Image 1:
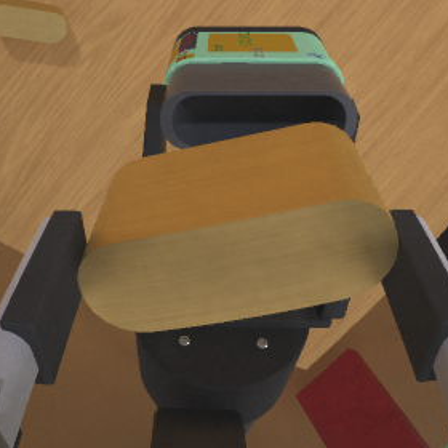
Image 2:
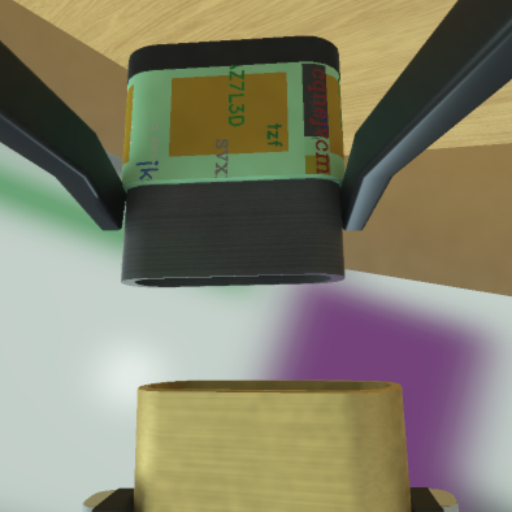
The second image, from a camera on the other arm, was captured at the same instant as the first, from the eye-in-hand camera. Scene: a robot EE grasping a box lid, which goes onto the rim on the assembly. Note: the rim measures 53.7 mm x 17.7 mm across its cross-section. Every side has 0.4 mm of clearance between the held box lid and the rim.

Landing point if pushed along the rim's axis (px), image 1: (230, 136)
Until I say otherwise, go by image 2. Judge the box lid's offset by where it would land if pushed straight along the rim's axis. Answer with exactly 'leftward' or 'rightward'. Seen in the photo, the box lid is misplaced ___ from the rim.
rightward
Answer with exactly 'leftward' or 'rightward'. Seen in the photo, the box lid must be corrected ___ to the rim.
leftward
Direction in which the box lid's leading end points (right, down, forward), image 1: [0.00, -0.41, 0.91]
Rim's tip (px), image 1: (260, 121)
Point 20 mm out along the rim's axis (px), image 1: (266, 159)
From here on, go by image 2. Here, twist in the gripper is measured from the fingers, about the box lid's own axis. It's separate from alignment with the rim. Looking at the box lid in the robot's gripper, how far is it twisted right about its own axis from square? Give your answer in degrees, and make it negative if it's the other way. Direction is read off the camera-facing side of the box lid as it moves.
-13.1
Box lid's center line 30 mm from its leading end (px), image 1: (235, 268)
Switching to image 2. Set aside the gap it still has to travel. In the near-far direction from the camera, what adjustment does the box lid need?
Move it farther from the camera.
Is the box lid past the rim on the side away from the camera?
No
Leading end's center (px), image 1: (232, 183)
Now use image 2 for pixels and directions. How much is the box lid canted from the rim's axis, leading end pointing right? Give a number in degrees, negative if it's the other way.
-0.7
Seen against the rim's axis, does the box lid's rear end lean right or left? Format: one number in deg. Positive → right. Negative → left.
0.7
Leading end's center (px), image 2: (264, 384)
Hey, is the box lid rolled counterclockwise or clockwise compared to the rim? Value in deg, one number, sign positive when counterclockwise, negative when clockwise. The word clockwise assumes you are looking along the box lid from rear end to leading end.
13.1
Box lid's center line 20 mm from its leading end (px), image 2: (266, 485)
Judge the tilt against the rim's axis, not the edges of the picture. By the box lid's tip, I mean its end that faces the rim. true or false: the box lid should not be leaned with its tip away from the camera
false
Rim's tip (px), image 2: (232, 281)
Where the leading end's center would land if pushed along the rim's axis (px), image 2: (263, 277)
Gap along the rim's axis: 23.5 mm
